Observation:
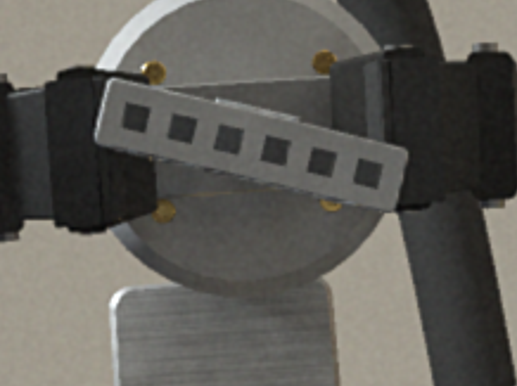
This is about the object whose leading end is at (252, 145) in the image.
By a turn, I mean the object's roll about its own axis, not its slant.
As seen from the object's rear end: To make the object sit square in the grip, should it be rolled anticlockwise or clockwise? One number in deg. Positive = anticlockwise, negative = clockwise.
-17
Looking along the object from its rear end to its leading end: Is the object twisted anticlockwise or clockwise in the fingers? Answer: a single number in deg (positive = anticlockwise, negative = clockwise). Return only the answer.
17
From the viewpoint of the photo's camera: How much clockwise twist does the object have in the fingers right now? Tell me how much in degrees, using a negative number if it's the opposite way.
17
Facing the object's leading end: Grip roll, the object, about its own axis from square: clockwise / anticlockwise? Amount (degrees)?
17° clockwise
